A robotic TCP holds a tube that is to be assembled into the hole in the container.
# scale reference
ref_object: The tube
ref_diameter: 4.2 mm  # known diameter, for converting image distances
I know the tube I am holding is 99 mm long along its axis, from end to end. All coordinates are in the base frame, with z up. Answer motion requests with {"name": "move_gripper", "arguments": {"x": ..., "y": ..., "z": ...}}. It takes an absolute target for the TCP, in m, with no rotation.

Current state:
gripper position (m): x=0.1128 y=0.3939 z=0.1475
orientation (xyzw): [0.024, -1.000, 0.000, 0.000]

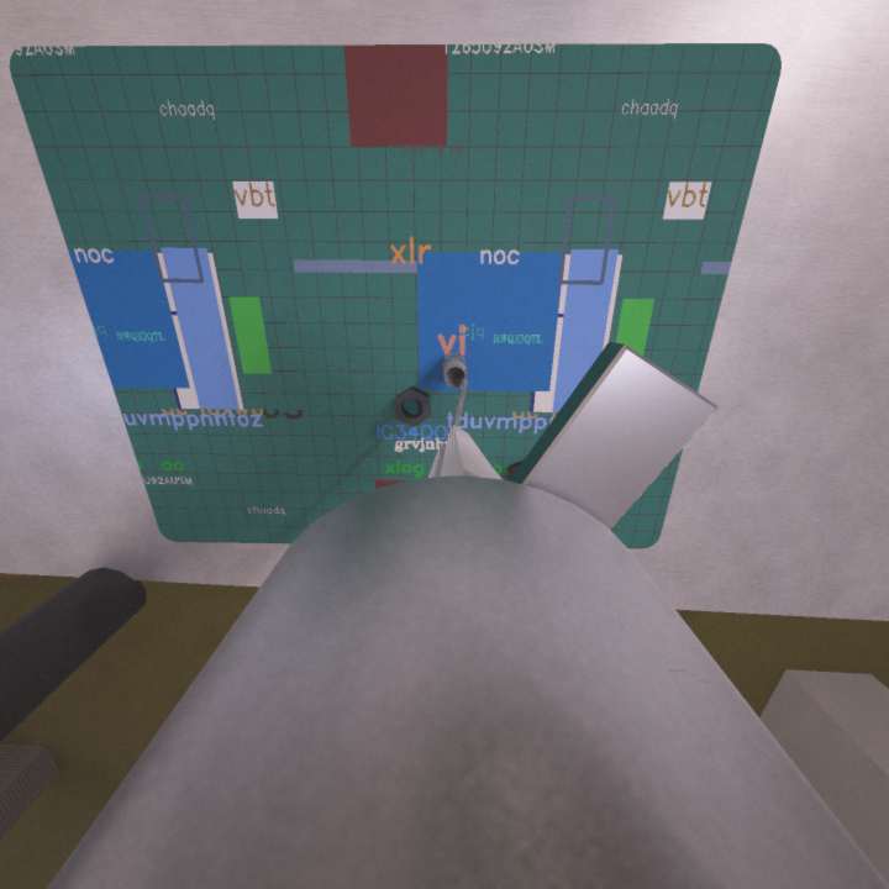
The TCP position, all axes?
x=0.1128 y=0.3939 z=0.1475
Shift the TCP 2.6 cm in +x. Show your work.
Now at x=0.1128 y=0.3939 z=0.1475
Move by x=0.0260 y=0.0000 z=0.0000
x: 0.1128 + 0.0260 = 0.1388
y: 0.3939 + 0.0000 = 0.3939
z: 0.1475 + 0.0000 = 0.1475
=> {"name": "move_gripper", "arguments": {"x": 0.1388, "y": 0.3939, "z": 0.1475}}
